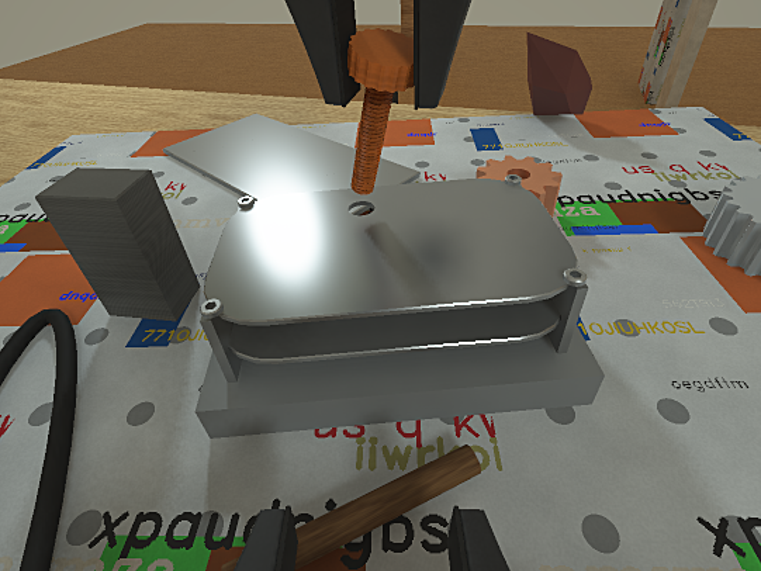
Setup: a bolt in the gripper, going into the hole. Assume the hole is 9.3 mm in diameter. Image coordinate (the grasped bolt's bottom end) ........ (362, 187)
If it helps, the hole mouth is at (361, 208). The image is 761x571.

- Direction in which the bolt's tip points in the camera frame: [-0.15, 0.61, 0.78]
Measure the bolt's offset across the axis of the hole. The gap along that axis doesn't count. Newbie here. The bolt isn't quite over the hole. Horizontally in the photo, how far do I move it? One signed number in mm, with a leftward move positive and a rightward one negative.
+1 mm
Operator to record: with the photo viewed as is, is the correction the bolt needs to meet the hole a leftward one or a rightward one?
Leftward
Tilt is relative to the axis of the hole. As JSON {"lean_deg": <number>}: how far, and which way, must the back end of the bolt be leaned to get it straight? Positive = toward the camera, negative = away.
{"lean_deg": -14}
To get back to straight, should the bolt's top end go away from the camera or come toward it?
Away
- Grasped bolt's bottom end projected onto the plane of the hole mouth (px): (364, 207)
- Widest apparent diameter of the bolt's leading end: 23 px
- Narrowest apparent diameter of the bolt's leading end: 16 px
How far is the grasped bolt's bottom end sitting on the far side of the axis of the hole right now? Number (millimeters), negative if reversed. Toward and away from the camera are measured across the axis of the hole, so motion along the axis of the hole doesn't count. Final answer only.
0
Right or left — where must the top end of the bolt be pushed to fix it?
It must be pushed to the left.
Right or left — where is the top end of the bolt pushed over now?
It is pushed over to the right.
